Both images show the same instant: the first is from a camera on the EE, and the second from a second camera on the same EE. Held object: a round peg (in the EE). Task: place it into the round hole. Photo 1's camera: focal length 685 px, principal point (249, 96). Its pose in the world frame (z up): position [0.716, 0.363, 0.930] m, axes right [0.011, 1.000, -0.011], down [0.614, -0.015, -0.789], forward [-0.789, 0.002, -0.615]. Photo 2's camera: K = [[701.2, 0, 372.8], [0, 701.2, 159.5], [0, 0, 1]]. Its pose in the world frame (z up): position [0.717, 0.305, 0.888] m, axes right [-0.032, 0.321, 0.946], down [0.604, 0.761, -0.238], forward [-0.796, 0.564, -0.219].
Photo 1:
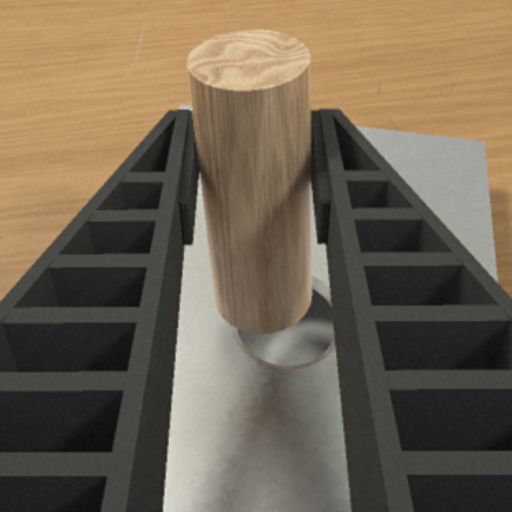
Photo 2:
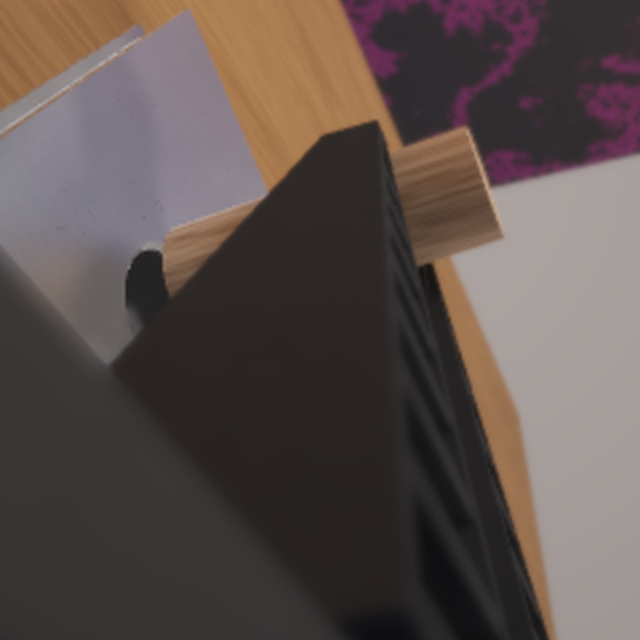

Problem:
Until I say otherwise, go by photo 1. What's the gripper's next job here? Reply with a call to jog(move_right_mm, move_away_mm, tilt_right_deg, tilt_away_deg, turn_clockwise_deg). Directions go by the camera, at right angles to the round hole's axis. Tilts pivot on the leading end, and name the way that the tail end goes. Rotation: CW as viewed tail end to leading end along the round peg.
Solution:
jog(3.9, 0.6, 3, -5, 0)
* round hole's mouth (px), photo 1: (286, 316)
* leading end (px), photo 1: (262, 293)
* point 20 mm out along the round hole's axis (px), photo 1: (289, 235)
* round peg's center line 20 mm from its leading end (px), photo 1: (257, 197)
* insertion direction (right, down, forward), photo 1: [0.01, 0.79, 0.61]
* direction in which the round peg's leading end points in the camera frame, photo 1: [0.05, 0.84, 0.54]
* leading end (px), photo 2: (192, 279)
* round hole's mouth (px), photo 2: (164, 304)
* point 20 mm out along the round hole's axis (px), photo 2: (290, 276)
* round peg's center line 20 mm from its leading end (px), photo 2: (324, 235)
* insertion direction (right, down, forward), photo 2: [-0.95, 0.24, 0.22]
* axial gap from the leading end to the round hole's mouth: 0.0068 m
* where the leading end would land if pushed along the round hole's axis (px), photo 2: (150, 289)
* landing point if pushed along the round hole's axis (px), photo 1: (262, 318)
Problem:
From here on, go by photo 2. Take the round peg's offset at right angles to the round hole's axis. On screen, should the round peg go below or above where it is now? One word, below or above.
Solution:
below
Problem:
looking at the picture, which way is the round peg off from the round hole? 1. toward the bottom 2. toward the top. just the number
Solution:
2
